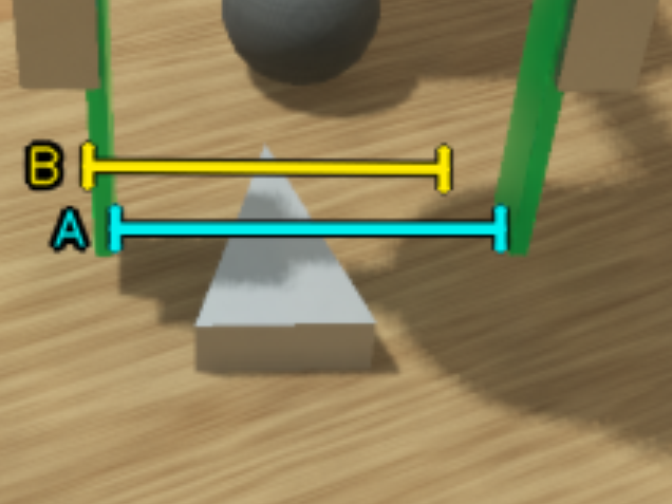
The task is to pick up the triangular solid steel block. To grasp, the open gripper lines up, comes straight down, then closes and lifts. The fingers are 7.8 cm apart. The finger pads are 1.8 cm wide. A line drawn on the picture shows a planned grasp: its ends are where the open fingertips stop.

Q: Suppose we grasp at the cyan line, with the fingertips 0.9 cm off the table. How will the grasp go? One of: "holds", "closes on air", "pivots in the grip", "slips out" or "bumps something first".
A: holds
